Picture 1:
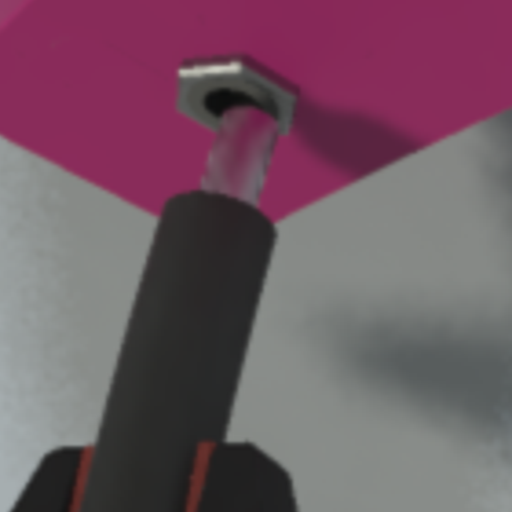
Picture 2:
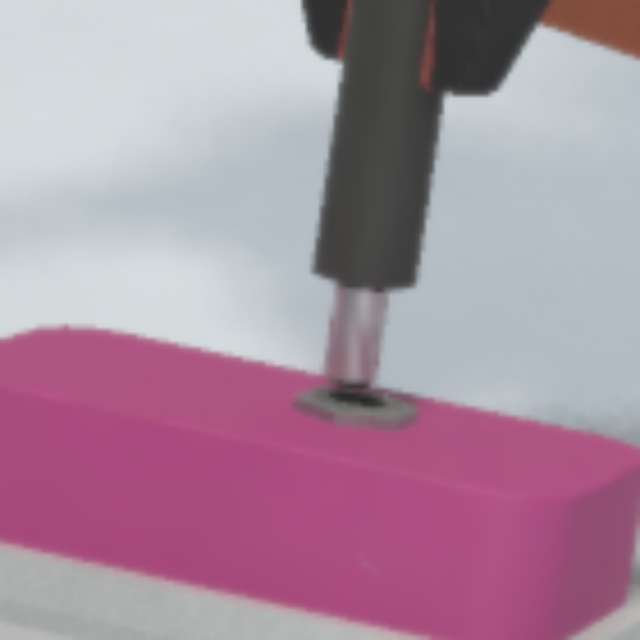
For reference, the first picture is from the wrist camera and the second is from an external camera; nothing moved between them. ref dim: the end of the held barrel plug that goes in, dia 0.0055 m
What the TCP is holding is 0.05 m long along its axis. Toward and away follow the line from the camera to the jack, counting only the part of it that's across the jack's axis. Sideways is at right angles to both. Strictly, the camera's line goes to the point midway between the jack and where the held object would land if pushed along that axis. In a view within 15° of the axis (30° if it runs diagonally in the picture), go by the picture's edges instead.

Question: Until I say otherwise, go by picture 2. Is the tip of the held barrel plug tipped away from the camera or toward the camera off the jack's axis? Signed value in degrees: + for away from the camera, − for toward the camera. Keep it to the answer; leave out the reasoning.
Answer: +1

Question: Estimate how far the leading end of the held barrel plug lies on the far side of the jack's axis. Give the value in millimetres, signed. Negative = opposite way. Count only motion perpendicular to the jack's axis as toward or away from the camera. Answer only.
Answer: +2

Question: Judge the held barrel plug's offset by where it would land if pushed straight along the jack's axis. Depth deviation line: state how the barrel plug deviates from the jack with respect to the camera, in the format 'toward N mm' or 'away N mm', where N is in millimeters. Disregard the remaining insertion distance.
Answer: away 2 mm

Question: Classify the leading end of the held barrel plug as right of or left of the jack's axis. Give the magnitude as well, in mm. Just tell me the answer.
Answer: Left, 1 mm

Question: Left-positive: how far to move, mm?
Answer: -1 mm
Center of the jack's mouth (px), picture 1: (233, 106)
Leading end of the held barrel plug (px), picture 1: (253, 117)
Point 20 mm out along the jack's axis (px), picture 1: (174, 306)
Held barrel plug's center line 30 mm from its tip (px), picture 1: (163, 430)
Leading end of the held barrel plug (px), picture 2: (348, 383)
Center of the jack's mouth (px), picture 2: (357, 400)
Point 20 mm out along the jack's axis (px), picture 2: (389, 205)
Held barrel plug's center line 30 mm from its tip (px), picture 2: (391, 92)
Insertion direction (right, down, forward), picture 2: [-0.17, 0.98, 0.10]
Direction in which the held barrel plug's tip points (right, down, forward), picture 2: [-0.16, 0.98, 0.12]
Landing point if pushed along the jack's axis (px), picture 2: (346, 394)
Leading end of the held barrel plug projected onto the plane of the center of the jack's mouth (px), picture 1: (256, 107)

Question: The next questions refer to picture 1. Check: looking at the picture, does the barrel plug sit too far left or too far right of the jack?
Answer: Too far right
